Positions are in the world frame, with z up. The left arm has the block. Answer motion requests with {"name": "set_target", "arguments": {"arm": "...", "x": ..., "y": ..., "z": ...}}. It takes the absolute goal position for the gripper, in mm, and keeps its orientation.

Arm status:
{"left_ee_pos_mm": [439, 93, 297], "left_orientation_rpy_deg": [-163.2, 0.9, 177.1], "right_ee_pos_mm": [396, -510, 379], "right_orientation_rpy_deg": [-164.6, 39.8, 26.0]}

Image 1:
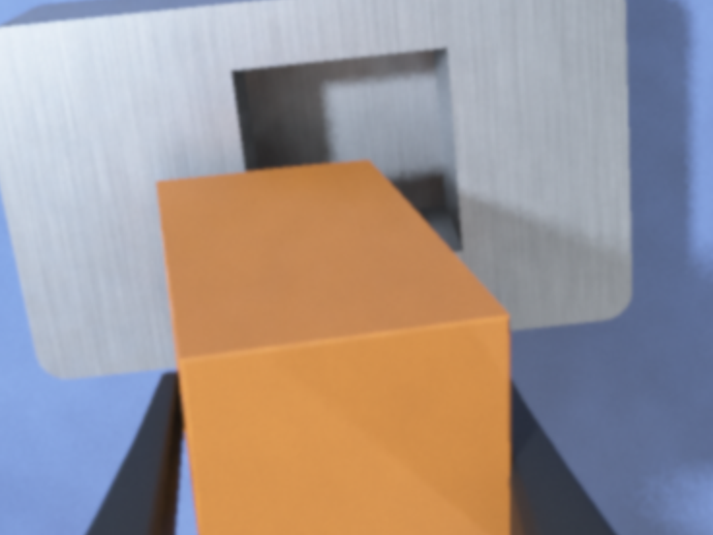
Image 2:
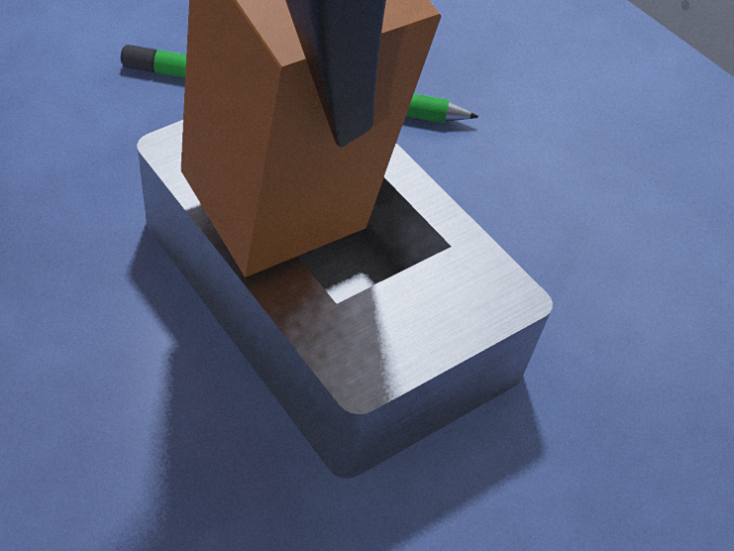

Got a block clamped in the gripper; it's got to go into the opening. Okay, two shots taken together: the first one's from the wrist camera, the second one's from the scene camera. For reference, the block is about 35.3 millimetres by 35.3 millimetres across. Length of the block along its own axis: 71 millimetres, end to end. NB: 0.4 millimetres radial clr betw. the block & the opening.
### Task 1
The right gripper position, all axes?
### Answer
[396, -510, 379]
